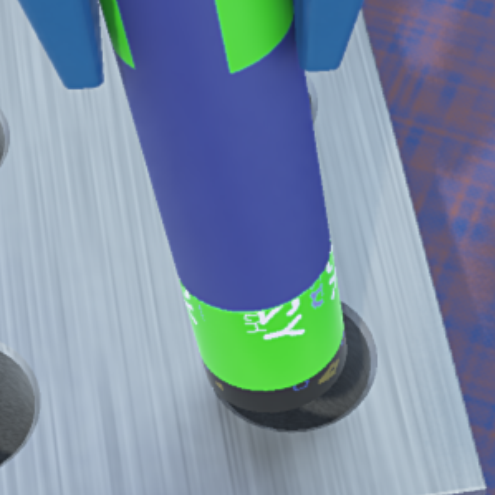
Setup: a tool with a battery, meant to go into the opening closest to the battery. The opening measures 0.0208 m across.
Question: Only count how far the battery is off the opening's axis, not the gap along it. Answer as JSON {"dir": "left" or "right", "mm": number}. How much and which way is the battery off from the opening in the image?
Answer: {"dir": "left", "mm": 2.1}

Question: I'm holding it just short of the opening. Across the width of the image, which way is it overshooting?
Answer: To the left.

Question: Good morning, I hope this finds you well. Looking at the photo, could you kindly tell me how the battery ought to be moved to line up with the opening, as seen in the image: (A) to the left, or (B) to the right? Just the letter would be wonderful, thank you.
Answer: B

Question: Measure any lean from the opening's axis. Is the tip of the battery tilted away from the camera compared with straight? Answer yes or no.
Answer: no

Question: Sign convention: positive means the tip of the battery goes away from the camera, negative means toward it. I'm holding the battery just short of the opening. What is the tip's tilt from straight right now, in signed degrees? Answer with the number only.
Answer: -5

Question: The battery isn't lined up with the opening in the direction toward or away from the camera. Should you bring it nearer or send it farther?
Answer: Farther

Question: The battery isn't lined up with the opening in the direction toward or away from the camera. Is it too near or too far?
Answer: Too near

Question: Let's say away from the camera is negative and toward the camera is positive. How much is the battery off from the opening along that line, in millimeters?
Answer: +2.5 mm

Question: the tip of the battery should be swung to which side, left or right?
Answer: left

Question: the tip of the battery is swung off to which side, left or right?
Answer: right

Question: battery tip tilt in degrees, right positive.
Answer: 7
